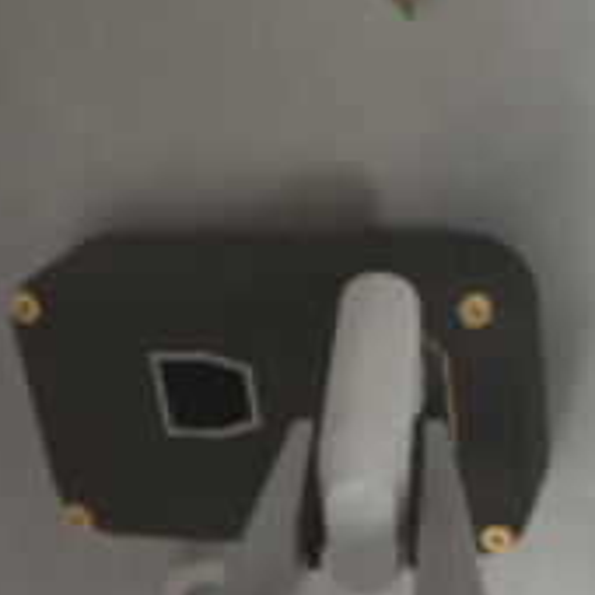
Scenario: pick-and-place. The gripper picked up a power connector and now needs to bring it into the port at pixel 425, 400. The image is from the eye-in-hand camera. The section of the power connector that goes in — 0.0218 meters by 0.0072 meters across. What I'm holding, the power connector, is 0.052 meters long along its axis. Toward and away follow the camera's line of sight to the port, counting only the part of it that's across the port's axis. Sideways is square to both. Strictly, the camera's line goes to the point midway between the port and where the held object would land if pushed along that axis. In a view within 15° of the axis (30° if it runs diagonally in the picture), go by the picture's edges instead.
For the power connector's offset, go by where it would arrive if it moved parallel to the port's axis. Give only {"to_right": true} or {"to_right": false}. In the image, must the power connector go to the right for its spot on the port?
{"to_right": true}
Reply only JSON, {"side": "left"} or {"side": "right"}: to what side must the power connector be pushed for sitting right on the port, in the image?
{"side": "right"}
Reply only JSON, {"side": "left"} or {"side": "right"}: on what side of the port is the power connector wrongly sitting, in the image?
{"side": "left"}
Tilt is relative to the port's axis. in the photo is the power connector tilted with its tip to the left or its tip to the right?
left
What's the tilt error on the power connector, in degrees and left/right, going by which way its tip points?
17° left
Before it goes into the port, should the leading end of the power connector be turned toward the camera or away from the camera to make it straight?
away
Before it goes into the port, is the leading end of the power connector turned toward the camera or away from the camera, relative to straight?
toward
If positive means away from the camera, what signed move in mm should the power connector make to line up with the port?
+13.8 mm
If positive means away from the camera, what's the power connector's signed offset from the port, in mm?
-13.8 mm
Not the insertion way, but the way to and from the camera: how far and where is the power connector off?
13.8 mm too close to the camera
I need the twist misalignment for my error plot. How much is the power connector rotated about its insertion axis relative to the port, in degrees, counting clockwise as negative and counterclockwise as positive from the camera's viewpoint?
-7°
